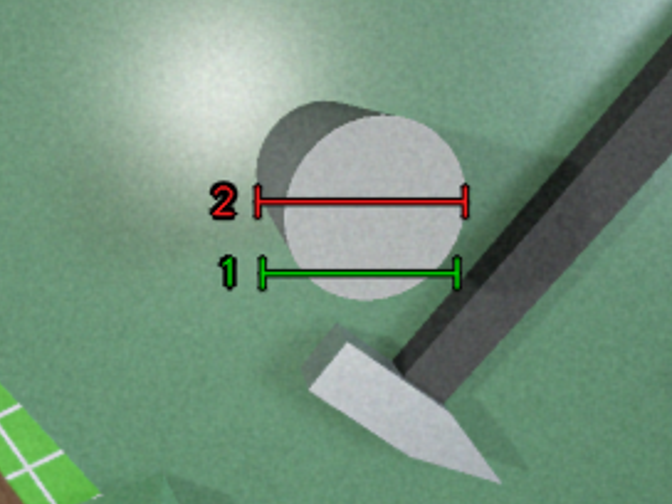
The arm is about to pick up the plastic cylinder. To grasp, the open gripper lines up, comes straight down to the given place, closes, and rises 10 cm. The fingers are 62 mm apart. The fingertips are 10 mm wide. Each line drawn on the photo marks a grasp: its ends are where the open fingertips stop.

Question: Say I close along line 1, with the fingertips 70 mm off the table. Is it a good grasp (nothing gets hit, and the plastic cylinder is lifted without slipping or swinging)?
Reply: No.
